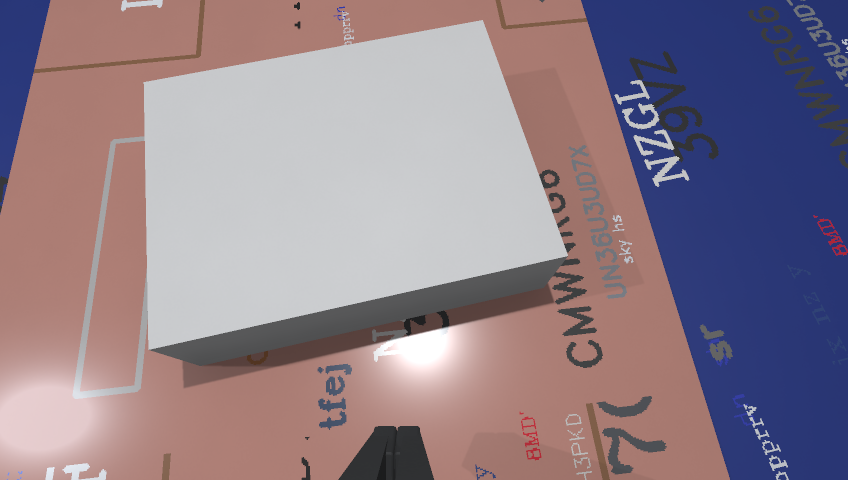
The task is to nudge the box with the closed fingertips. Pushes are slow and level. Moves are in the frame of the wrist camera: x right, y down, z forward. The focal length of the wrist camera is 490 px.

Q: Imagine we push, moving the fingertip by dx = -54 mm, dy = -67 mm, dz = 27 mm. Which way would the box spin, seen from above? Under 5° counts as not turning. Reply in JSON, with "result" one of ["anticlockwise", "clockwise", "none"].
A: {"result": "clockwise"}
